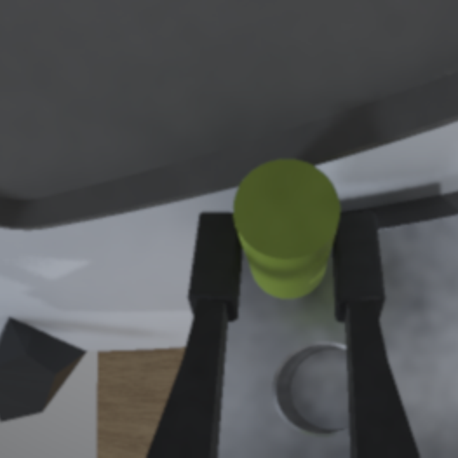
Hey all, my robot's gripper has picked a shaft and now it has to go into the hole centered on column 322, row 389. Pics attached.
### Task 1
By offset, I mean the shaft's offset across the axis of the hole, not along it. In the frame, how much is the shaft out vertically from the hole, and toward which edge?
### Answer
32 mm, toward the top edge
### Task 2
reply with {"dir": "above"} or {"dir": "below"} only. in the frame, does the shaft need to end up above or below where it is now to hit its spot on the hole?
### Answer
{"dir": "below"}
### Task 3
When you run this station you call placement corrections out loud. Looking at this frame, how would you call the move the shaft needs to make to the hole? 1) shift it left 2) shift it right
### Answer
2
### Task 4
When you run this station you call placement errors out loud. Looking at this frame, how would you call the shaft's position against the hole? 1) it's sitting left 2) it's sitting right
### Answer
1
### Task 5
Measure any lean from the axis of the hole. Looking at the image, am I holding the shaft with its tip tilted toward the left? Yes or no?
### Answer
Yes
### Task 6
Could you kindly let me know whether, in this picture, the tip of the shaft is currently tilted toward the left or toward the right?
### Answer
The tip is tilted toward the left.
